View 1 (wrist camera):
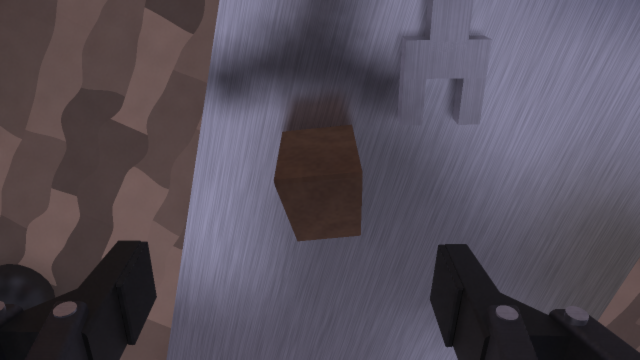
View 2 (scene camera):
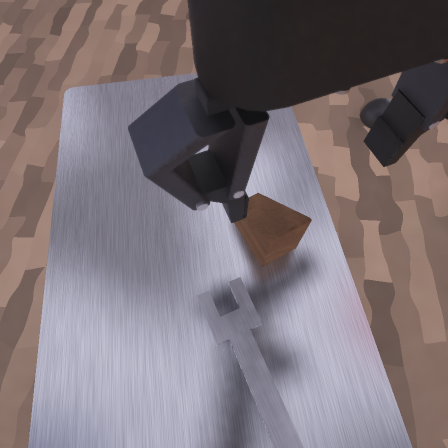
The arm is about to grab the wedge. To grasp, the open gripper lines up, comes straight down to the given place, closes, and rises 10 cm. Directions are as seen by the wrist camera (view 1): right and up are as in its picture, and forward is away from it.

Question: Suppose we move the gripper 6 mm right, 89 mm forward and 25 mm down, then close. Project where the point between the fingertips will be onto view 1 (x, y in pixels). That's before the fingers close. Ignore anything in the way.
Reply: [316, 287]

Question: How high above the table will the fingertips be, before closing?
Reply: 20 mm

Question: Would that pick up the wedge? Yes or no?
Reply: No

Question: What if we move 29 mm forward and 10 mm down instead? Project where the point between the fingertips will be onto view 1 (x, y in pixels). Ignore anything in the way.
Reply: [298, 283]

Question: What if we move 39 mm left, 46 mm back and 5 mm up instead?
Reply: [69, 293]
